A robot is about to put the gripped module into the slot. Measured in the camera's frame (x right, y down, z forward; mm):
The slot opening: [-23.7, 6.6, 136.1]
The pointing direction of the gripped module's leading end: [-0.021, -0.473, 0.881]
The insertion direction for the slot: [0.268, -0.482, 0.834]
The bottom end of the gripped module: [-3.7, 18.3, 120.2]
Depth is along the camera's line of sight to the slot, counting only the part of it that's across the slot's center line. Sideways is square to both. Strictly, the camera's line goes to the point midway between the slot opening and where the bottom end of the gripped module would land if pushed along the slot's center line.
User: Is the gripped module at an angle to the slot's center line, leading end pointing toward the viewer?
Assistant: No
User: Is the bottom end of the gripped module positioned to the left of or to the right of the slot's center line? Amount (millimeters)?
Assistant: 22.5 mm right
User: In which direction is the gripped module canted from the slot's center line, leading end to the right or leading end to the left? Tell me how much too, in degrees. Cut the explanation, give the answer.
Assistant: 14 degrees left
